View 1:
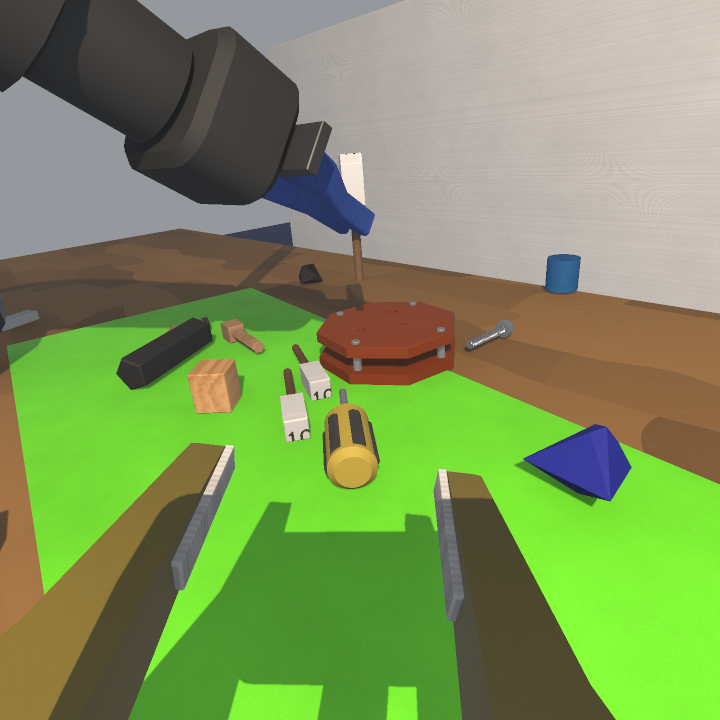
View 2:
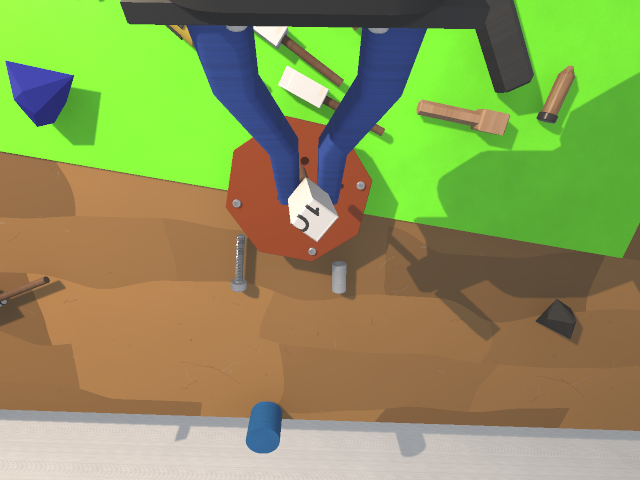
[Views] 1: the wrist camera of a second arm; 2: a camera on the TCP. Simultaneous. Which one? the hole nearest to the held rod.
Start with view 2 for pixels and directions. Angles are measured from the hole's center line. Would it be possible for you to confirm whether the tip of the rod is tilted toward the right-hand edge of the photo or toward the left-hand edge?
It is tilted toward the left-hand edge.

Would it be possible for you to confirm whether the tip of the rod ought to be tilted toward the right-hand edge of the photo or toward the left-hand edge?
It ought to be tilted toward the right-hand edge.

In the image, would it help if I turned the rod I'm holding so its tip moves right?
Yes

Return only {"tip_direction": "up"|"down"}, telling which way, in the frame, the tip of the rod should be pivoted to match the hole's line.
{"tip_direction": "down"}

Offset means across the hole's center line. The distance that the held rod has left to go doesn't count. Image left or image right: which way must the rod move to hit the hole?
Image right

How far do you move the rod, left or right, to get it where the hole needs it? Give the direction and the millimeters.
1.7 mm right

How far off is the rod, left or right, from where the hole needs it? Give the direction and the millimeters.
1.7 mm left
